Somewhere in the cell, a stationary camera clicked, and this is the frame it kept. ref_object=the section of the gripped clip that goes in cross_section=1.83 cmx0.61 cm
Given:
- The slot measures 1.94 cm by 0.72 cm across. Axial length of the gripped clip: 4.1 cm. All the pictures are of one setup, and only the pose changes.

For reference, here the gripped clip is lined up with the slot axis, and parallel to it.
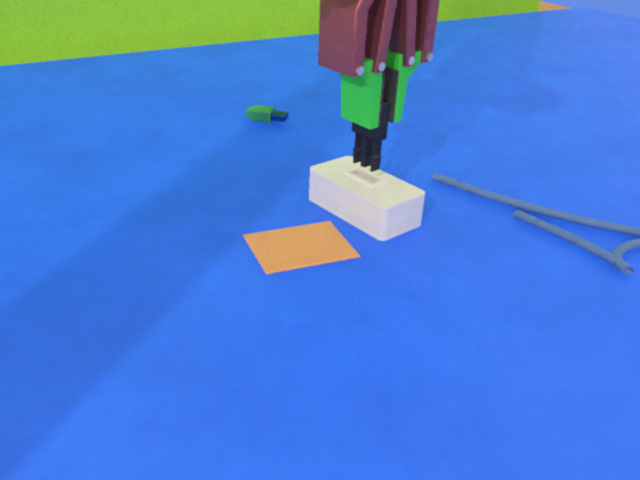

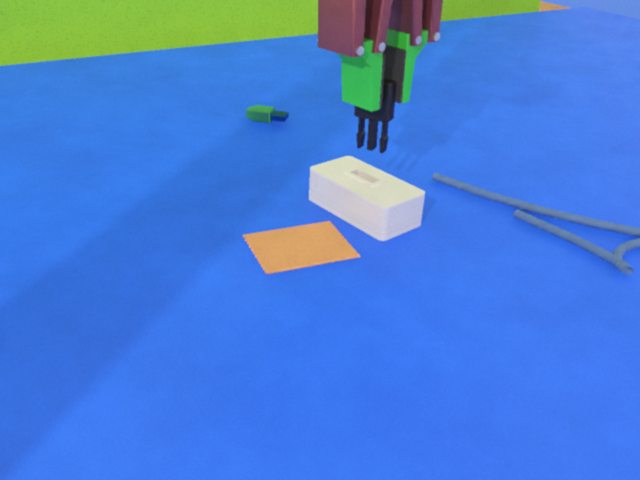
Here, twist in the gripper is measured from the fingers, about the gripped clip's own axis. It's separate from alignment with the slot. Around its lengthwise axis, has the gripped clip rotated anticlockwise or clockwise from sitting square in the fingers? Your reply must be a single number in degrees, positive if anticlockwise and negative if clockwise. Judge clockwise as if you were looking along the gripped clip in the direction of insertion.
21
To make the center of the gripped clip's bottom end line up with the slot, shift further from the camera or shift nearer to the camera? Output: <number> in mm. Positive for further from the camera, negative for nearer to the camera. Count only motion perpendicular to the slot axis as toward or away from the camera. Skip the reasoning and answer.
-4.5
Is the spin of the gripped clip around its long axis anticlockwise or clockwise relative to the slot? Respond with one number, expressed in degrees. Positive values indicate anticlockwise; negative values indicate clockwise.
21
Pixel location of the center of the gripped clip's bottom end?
[371, 149]
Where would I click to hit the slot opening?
[365, 176]
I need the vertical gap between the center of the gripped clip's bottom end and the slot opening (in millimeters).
15.4

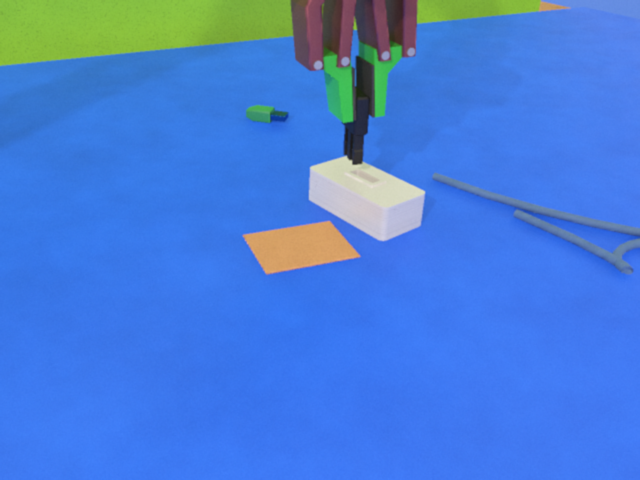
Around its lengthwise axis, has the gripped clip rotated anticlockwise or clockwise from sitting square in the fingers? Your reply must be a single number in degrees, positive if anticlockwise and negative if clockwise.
0
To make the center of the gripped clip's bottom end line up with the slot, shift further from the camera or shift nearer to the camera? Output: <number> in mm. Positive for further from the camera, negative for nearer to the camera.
-7.9
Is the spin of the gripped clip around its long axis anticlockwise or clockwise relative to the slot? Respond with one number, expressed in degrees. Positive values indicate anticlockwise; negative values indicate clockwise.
-21
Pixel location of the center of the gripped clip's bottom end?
[352, 159]
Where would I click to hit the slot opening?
[365, 176]
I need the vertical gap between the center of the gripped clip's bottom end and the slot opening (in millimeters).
6.8

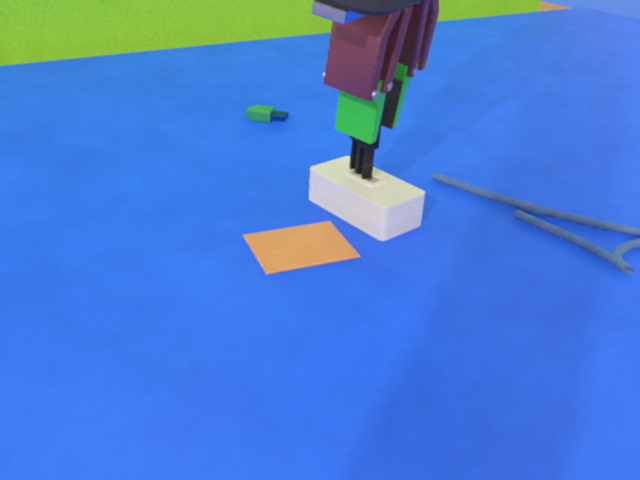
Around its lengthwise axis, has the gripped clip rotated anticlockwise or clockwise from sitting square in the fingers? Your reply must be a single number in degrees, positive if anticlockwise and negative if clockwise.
-31
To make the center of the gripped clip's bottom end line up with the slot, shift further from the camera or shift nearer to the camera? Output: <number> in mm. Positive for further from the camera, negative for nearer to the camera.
-2.9
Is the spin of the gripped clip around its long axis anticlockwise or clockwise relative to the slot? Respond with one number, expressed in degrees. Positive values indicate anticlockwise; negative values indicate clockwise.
-14
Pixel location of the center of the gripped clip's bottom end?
[360, 173]
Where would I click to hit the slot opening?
[365, 176]
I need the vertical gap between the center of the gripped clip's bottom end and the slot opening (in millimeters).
0.4

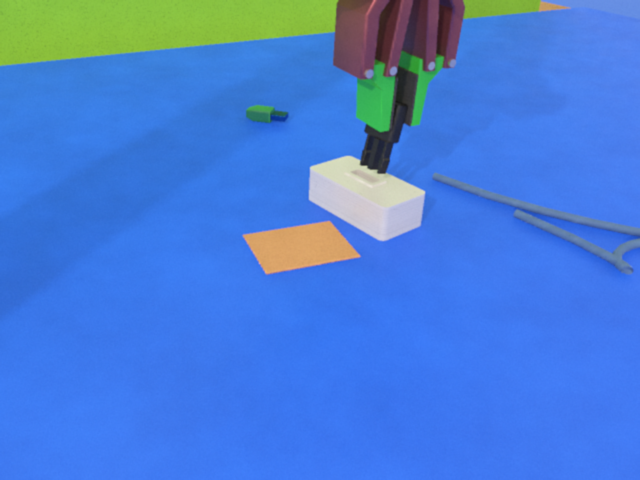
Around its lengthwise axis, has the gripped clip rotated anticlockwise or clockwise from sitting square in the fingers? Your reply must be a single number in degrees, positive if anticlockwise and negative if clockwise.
9
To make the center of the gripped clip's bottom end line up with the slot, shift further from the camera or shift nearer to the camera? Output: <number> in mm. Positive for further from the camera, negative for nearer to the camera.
1.8
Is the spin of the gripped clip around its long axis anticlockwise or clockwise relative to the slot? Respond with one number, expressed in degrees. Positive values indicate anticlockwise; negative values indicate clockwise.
-1
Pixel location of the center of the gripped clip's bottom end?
[372, 169]
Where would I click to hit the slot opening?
[365, 176]
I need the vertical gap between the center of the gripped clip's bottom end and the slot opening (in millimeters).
5.3

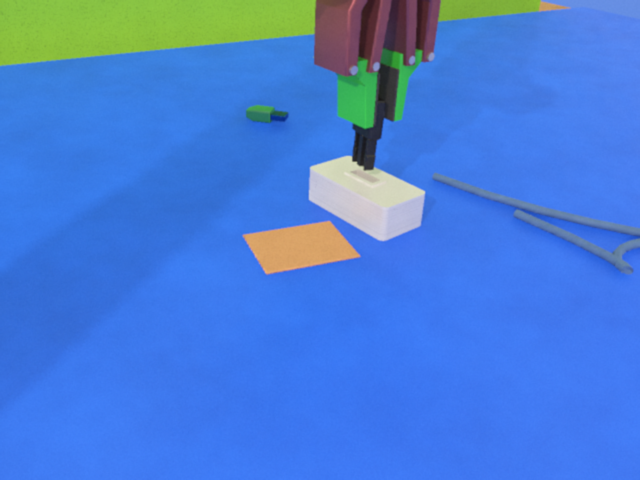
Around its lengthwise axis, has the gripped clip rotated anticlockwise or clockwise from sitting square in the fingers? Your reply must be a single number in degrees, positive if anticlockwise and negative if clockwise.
-14
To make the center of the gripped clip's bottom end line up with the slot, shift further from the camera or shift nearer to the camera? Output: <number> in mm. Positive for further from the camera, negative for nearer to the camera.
-2.1
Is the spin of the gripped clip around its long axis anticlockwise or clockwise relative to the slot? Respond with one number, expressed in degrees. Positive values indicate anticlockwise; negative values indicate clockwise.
-16
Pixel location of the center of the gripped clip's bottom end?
[362, 165]
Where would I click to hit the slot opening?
[365, 176]
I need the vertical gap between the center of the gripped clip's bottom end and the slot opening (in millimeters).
5.6

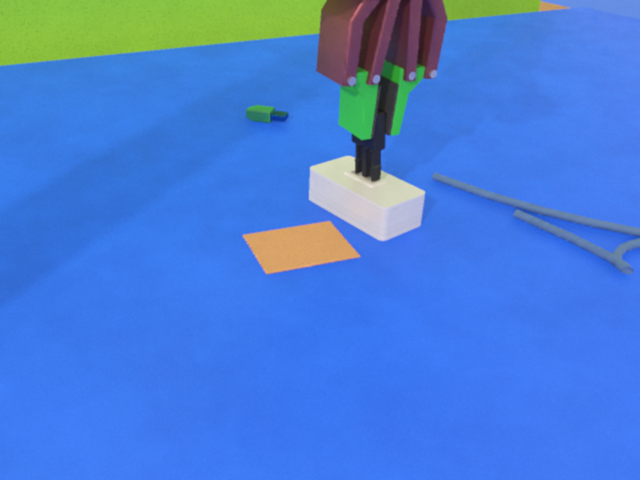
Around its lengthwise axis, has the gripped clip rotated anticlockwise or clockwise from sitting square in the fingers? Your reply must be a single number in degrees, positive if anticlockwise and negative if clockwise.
4
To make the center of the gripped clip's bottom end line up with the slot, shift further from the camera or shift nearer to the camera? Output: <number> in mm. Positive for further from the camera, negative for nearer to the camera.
1.3
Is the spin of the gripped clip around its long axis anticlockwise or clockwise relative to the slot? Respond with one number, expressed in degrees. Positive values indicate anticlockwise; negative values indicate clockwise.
-5
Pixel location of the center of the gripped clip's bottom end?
[367, 176]
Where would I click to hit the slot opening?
[365, 176]
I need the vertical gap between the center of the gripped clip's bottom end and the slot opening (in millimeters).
0.7

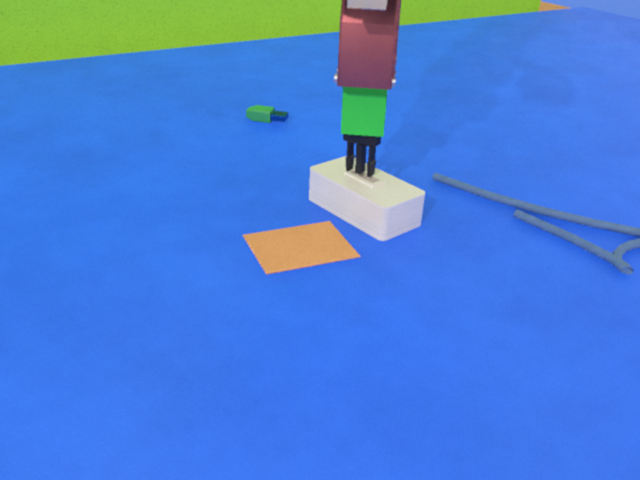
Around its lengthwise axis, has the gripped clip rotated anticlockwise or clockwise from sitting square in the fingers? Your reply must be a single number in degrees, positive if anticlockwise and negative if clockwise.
-26
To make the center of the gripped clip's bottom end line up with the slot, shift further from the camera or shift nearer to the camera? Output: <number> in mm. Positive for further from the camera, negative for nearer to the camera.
-3.6
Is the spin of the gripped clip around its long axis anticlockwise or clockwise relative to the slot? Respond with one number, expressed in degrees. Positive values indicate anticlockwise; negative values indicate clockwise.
17
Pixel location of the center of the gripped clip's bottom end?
[360, 172]
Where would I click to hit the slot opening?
[365, 176]
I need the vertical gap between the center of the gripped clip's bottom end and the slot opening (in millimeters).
0.4
